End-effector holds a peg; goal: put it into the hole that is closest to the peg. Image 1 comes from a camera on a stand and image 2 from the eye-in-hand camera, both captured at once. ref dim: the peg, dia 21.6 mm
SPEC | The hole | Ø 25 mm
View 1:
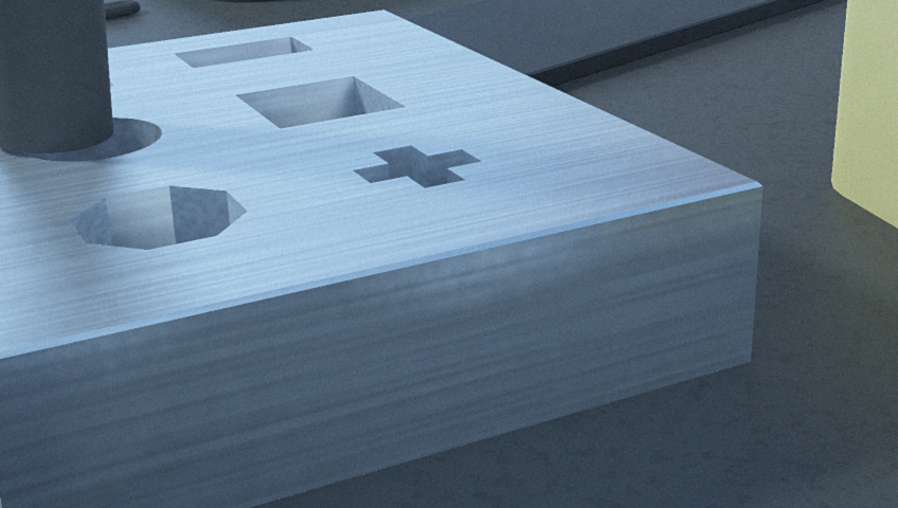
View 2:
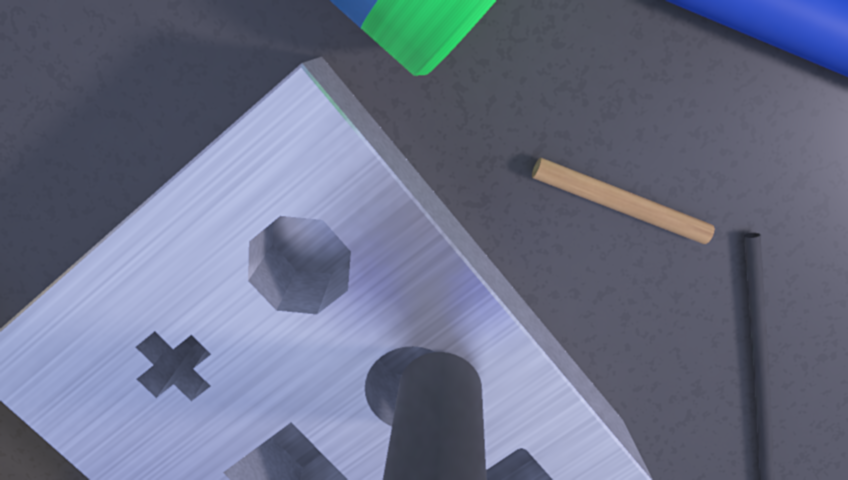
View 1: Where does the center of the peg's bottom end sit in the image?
(52, 133)
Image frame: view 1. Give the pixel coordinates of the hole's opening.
(91, 138)
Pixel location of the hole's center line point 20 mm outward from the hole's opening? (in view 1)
(76, 29)
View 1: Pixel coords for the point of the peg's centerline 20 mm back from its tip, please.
(42, 24)
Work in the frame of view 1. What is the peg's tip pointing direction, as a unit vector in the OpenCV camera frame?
[-0.03, 0.92, 0.40]
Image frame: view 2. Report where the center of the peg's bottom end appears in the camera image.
(440, 389)
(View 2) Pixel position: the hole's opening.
(412, 389)
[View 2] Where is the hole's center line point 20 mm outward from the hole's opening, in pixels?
(411, 433)
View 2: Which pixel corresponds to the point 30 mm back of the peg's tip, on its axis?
(436, 461)
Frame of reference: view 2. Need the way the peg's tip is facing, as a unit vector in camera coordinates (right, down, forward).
[0.07, -0.32, 0.95]
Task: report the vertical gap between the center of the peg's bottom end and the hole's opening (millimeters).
0.8 mm
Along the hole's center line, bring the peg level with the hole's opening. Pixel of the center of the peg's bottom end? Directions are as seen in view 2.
(440, 387)
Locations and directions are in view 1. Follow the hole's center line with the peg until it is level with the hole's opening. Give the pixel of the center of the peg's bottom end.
(52, 137)
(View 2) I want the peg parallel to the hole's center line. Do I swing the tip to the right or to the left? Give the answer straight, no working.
left
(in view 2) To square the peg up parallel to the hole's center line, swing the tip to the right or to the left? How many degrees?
left, 3°
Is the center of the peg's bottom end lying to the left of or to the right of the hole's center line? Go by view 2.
right
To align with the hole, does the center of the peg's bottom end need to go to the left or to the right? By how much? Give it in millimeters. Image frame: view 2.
left, 7.3 mm
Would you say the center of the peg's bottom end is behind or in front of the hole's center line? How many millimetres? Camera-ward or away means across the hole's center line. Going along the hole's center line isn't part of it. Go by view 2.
in front, 0.5 mm
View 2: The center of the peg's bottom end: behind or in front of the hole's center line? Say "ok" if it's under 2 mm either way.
ok
